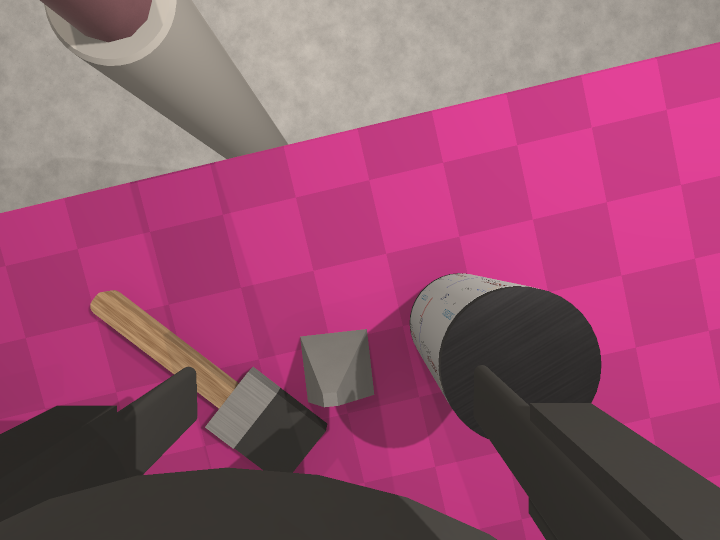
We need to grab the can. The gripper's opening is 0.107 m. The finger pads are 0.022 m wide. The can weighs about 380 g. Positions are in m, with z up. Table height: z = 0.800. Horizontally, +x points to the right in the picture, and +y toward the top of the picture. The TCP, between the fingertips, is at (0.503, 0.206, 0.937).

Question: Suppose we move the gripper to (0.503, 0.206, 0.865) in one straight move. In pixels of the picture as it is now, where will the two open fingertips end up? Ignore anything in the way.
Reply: (251, 347) and (436, 346)

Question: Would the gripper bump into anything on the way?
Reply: Yes.

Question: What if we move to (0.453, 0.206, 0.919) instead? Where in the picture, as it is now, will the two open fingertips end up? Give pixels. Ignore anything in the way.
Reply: (102, 378) and (347, 377)

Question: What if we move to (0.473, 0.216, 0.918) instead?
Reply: (147, 357) and (391, 356)

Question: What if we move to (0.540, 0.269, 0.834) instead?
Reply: (320, 240) and (484, 239)

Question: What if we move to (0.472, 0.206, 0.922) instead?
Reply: (143, 380) and (392, 379)
